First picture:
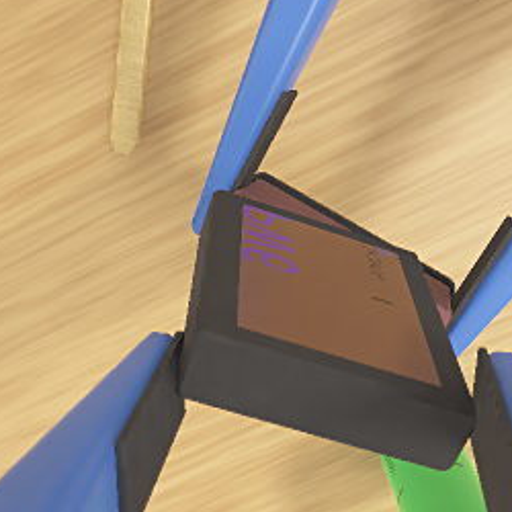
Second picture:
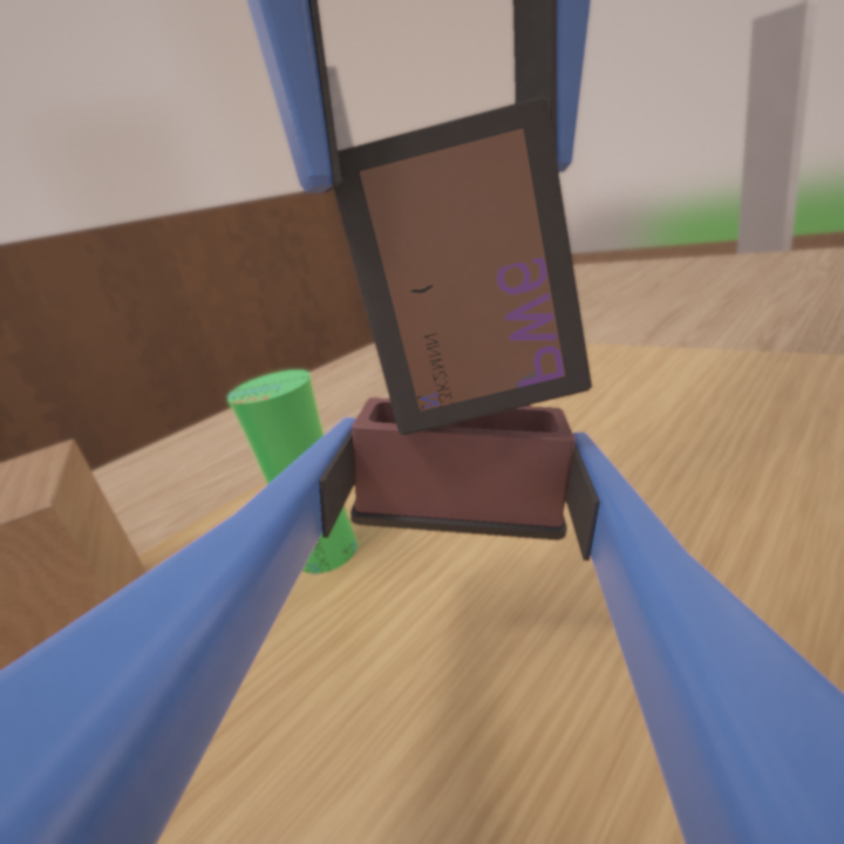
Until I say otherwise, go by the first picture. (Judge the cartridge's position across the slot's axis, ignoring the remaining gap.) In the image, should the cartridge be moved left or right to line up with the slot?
Right
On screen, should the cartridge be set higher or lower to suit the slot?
lower
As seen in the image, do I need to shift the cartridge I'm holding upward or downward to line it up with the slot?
downward
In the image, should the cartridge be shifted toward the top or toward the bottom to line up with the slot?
Toward the bottom
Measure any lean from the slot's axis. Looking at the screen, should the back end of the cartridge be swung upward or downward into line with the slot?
upward
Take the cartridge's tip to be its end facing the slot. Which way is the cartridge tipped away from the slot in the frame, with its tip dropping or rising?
rising
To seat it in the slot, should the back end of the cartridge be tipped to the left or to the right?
left
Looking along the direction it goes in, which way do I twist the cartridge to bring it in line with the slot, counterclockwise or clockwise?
Twist it 8° clockwise.
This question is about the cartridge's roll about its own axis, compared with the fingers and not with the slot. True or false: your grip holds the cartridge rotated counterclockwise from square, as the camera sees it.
False
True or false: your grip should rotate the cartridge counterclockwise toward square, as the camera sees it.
True
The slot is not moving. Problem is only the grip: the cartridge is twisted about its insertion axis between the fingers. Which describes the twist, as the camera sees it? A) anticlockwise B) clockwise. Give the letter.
B
